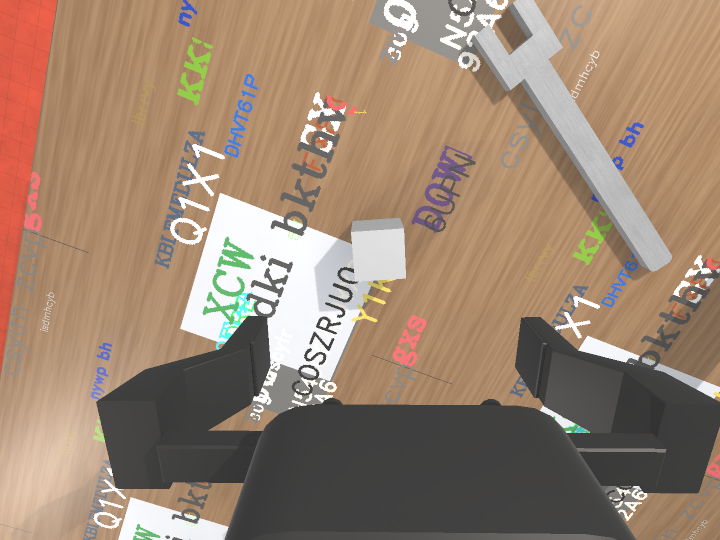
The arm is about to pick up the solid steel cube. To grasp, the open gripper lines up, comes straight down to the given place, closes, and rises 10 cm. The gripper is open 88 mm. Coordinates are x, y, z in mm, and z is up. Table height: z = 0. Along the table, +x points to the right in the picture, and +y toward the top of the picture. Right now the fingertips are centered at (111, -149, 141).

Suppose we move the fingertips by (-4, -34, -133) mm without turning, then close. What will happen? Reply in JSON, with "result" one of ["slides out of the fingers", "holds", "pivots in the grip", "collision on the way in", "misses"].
{"result": "misses"}
